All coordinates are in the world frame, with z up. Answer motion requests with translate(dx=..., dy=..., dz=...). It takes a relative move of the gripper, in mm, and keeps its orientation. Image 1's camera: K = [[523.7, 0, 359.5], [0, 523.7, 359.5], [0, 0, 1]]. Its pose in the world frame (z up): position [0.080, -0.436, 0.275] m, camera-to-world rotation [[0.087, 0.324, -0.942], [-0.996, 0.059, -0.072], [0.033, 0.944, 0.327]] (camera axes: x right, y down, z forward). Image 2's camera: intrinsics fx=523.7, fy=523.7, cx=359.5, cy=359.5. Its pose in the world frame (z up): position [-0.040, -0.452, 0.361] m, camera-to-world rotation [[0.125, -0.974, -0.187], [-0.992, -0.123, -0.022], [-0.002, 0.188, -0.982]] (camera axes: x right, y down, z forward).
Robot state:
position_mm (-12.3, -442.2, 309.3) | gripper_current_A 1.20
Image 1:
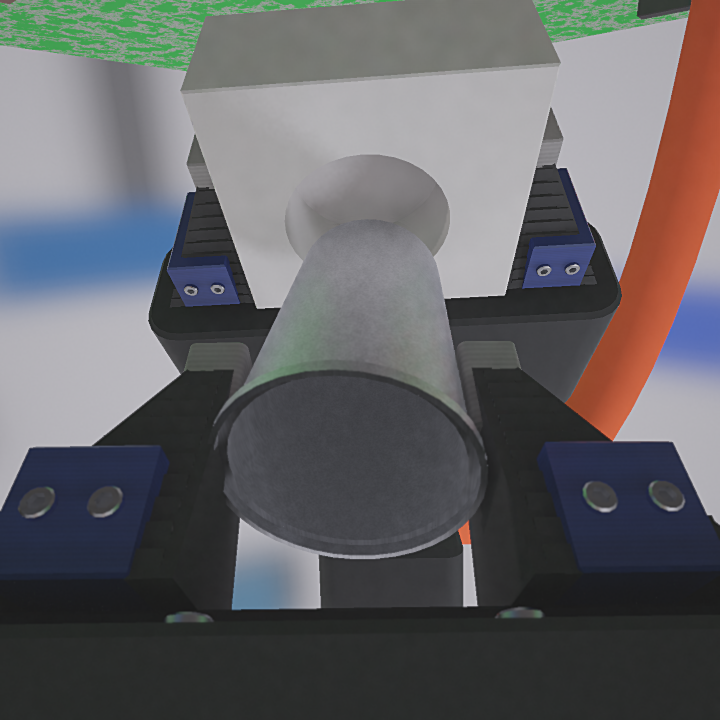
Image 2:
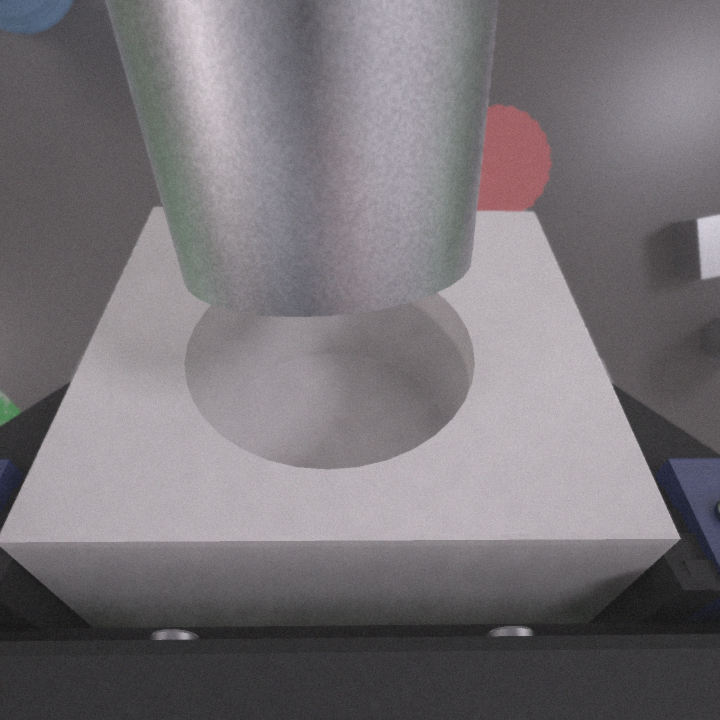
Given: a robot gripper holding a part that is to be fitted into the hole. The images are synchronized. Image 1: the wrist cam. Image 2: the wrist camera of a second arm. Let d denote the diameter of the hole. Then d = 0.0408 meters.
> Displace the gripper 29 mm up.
translate(dx=0.0, dy=0.0, dz=29.0)

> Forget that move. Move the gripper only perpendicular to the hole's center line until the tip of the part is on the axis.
translate(dx=1.6, dy=0.3, dz=-2.2)
